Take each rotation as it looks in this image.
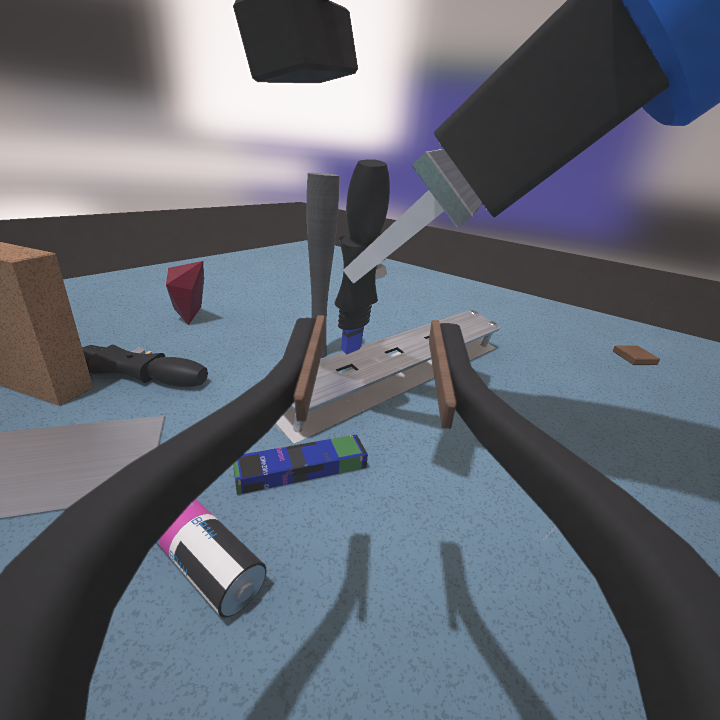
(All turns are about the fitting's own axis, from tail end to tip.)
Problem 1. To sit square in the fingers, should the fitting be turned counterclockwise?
Yes

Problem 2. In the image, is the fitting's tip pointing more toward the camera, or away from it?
Away

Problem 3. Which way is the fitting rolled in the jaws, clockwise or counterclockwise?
Clockwise
